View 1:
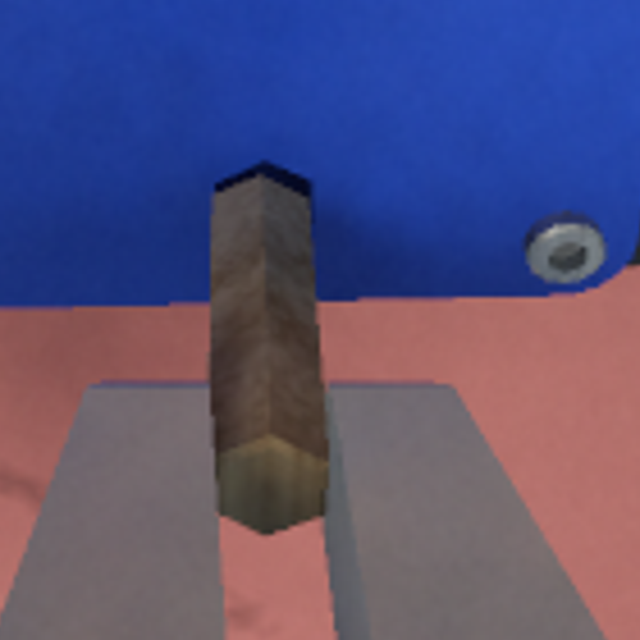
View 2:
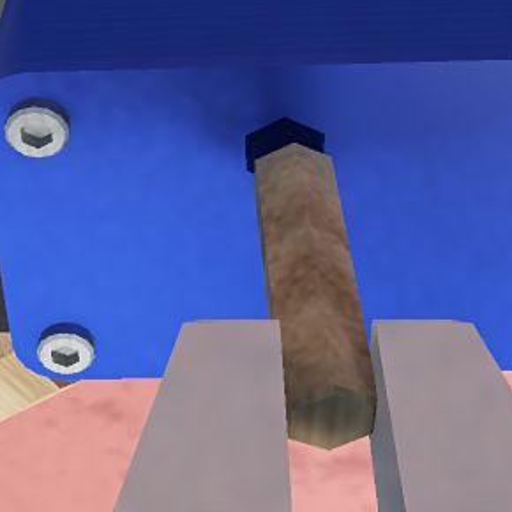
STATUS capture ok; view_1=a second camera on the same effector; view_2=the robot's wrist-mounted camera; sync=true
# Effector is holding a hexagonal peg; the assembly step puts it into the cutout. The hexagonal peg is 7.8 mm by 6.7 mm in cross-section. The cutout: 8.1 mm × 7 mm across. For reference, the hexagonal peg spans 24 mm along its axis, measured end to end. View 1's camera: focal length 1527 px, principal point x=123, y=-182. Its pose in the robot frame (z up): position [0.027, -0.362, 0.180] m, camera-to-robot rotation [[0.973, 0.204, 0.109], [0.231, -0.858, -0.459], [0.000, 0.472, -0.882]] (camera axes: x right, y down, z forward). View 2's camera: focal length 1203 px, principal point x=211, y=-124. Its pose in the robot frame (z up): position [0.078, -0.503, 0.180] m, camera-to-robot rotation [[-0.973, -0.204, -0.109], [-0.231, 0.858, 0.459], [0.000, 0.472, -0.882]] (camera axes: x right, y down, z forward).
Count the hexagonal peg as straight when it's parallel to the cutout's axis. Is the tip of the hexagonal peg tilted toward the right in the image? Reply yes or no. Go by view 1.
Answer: yes
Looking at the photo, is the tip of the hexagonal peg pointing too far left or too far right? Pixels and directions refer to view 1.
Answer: It's pointing too far right.
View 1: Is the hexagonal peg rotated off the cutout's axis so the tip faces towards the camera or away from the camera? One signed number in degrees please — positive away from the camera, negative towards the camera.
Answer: +5
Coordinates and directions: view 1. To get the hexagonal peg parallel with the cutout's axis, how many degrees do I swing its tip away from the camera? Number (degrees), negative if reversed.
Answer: -5
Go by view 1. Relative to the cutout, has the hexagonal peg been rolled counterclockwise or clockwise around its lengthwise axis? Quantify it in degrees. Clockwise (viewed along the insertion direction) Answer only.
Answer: clockwise, 2°
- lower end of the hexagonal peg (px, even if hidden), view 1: x=259, y=216
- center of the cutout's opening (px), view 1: x=264, y=204
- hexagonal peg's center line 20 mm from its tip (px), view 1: x=266, y=434
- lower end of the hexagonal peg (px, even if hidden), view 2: x=291, y=170
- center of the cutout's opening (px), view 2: x=284, y=152
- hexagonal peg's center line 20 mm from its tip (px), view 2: x=323, y=370
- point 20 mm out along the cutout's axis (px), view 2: x=299, y=332
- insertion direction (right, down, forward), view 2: [0.00, -0.47, 0.88]
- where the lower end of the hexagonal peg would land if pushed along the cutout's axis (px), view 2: x=290, y=157
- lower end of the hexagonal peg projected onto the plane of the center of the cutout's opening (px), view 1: x=257, y=198
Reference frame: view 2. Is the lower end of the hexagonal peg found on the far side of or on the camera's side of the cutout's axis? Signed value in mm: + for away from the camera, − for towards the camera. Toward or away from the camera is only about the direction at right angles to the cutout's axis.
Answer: +1
